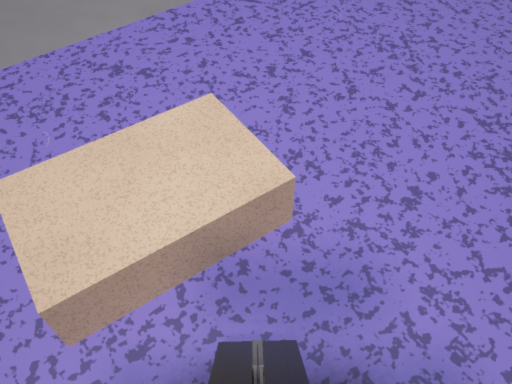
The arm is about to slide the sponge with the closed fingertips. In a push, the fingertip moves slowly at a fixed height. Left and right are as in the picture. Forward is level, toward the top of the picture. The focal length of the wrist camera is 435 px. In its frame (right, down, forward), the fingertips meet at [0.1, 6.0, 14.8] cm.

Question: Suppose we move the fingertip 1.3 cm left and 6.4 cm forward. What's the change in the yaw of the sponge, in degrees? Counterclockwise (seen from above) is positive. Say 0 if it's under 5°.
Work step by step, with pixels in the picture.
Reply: The push goes from [258, 368] to [227, 217].
In the picture, it goes mostly up.
The center of mass is at [149, 202]. Projected to the push's height, it's at [152, 212].
The push's line passes right of the center of mass.
Pushing up, right of the center of mass, turns it counterclockwise.
Answer: 20
